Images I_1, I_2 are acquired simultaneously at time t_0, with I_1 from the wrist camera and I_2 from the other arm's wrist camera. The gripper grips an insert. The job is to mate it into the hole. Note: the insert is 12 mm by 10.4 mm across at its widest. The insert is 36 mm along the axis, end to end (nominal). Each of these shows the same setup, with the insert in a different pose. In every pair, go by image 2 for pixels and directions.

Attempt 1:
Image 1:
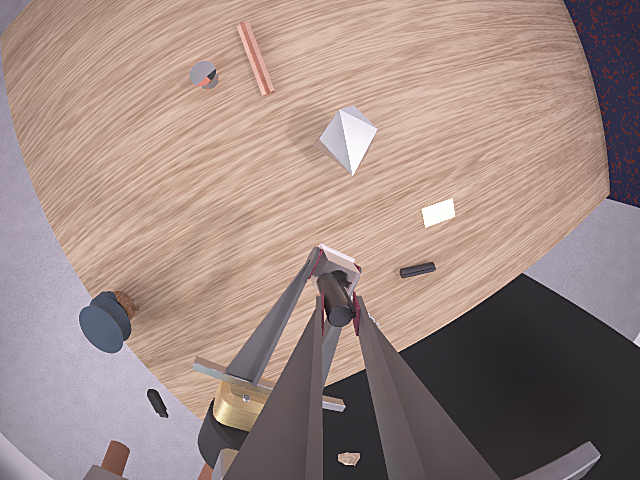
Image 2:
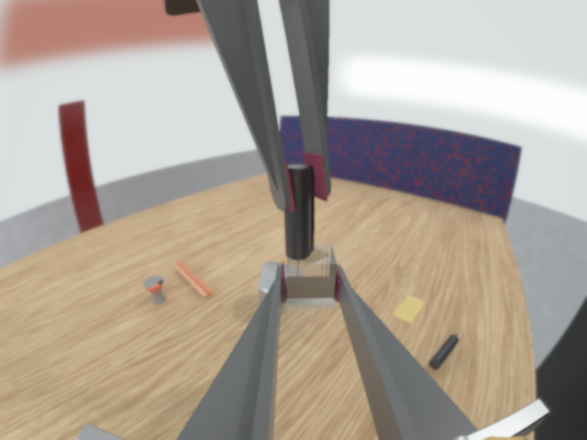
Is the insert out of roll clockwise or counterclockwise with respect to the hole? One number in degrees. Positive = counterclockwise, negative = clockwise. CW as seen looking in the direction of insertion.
27

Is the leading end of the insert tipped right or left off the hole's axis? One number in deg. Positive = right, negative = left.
2

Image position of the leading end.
(298, 254)

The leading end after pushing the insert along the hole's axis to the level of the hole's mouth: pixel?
(298, 256)

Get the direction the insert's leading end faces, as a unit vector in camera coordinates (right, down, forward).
[0.03, 0.93, 0.37]

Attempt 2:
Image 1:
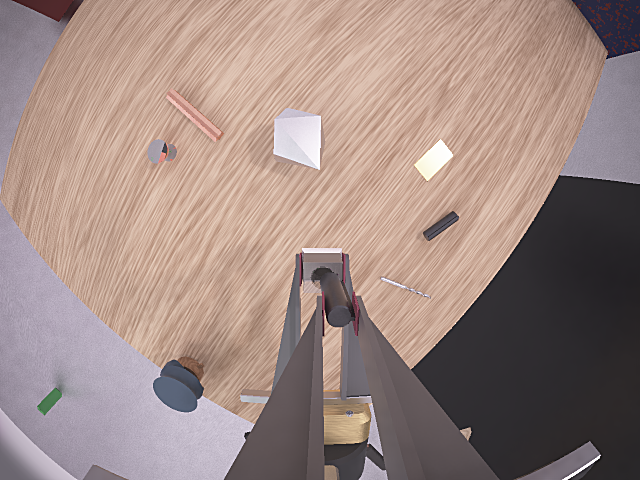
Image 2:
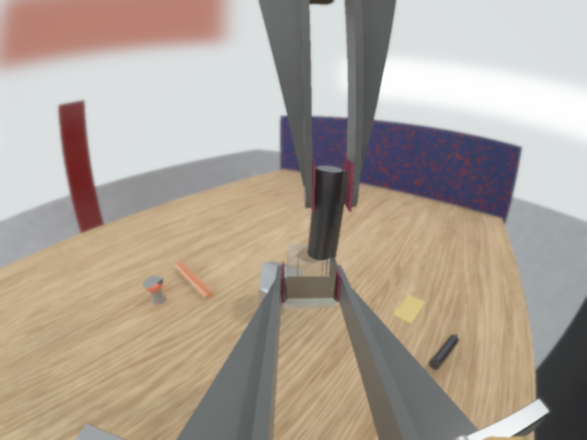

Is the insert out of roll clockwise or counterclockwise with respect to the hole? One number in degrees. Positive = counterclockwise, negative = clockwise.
-10

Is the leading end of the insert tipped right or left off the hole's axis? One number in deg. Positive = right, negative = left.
-3

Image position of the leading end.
(319, 254)

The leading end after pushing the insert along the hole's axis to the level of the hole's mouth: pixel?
(319, 255)

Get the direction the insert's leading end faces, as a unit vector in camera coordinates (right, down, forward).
[-0.06, 0.90, 0.43]

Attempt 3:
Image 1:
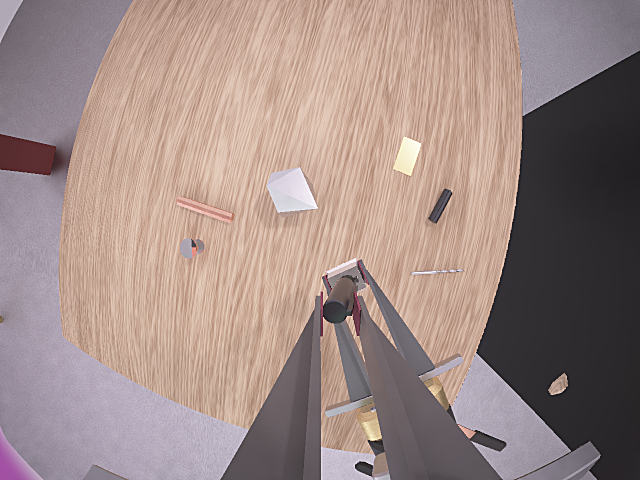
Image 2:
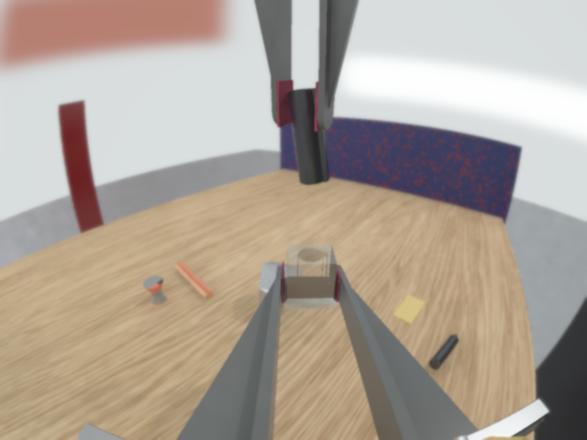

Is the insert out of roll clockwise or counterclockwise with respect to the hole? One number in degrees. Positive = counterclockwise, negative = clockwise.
-25

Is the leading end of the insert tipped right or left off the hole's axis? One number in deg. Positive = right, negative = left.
8

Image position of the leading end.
(312, 181)

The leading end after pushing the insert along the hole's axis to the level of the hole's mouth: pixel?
(310, 247)

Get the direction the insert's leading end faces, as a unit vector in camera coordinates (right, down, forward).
[0.13, 0.91, 0.39]

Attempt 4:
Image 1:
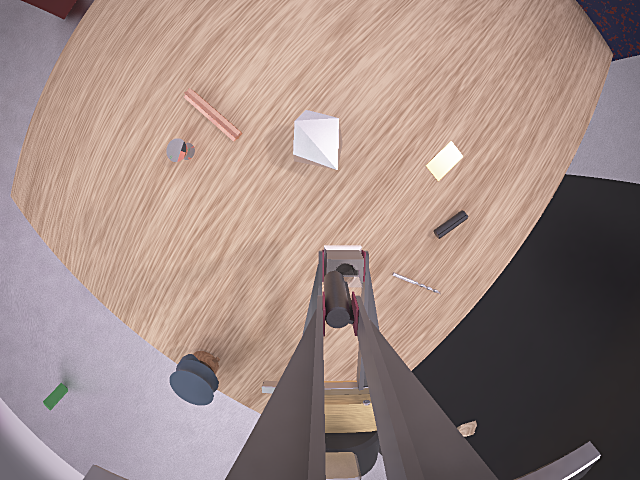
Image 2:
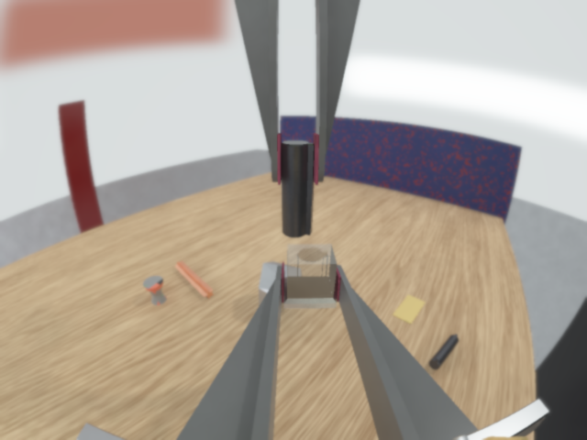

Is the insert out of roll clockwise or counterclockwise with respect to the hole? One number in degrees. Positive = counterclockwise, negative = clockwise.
-18

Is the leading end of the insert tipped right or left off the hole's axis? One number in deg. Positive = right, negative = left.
0

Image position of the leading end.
(294, 232)

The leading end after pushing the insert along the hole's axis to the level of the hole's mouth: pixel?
(294, 253)

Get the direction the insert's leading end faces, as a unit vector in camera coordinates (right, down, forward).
[0.00, 0.89, 0.45]
